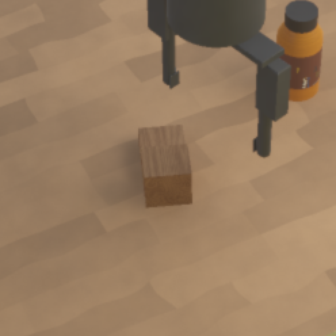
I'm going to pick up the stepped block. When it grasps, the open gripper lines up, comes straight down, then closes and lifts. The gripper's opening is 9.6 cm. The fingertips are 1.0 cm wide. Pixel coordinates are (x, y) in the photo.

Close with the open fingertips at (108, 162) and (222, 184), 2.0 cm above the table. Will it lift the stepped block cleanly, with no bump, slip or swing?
Yes
